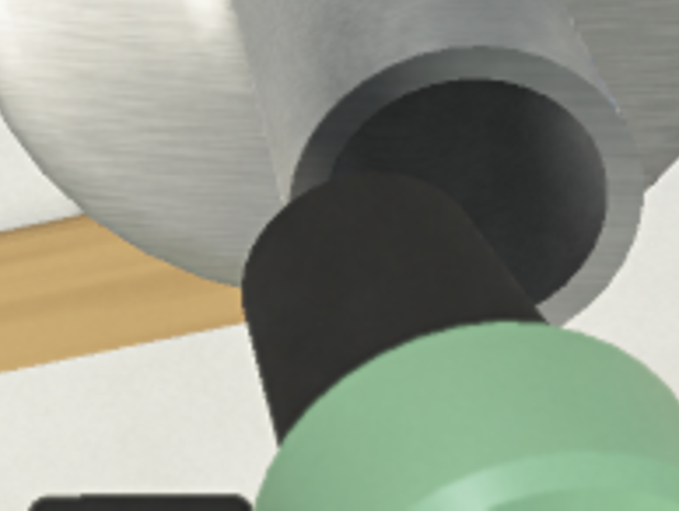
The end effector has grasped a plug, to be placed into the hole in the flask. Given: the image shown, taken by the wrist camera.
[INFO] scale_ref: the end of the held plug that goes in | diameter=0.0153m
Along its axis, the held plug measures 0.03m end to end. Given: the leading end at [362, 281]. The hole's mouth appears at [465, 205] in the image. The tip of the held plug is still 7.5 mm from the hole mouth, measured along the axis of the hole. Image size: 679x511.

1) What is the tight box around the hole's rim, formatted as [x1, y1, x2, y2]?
[324, 79, 607, 325]

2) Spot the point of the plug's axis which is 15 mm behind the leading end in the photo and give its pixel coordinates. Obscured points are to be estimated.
[446, 455]

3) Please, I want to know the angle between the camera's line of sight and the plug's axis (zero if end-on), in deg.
36°

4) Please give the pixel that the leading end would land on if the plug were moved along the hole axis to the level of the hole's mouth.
[340, 206]

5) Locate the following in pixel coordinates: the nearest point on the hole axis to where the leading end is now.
[493, 279]

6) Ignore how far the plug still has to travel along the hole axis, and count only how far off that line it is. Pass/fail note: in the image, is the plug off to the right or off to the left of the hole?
Off to the left

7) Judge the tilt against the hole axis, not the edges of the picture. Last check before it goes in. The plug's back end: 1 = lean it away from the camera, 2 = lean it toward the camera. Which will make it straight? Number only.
2

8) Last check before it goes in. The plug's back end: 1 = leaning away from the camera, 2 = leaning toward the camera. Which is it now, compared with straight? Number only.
1

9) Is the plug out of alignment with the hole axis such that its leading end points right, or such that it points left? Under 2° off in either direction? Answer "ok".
left

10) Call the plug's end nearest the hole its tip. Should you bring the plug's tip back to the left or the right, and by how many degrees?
The right, 6°
